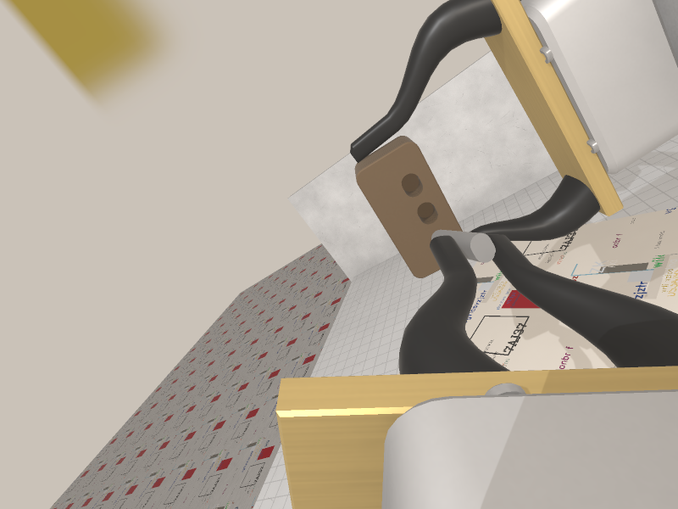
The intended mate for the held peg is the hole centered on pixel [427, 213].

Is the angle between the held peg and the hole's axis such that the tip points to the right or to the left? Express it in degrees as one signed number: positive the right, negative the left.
-8
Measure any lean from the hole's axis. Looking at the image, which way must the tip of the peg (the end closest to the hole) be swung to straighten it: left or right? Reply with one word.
right
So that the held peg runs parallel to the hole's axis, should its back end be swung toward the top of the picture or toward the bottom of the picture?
down
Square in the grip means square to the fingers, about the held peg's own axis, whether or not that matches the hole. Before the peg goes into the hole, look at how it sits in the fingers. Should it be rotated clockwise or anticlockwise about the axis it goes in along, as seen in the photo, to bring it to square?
It should be rotated clockwise.
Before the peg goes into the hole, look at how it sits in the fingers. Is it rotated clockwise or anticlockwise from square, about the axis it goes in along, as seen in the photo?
It's rotated anticlockwise from square.
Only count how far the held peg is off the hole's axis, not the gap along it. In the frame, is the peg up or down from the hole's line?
It's down from the line in the frame.
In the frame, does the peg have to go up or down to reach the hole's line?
It has to go up in the frame.
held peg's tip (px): [441, 241]
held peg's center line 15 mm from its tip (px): [462, 244]
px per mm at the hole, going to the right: 2.9
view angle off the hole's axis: 23°
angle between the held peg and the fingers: 24°
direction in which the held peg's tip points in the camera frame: [-0.13, -0.10, 0.99]
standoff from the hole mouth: 11.1 mm
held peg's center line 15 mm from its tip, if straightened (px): [454, 261]
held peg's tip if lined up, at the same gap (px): [434, 224]
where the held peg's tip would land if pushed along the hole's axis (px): [433, 229]
